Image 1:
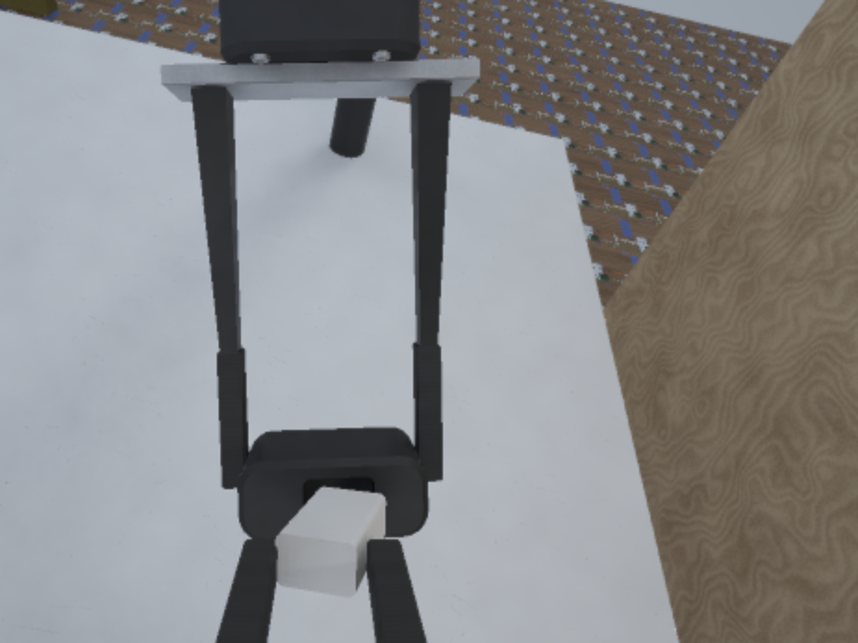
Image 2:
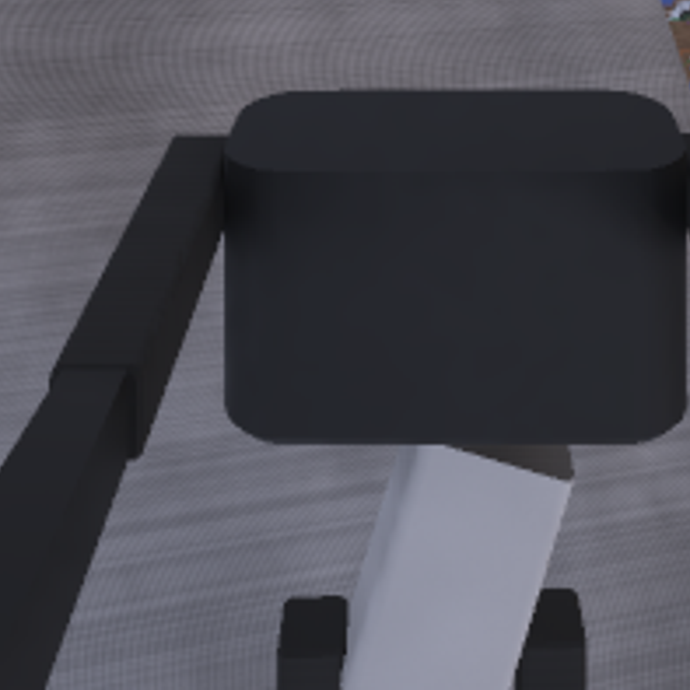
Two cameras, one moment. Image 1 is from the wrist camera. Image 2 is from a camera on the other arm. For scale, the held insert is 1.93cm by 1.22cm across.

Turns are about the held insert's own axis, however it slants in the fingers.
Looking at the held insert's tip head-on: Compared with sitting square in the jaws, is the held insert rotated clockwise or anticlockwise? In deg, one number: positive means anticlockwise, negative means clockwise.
0
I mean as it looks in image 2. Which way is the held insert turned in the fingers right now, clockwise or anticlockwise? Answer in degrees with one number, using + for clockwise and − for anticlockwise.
0
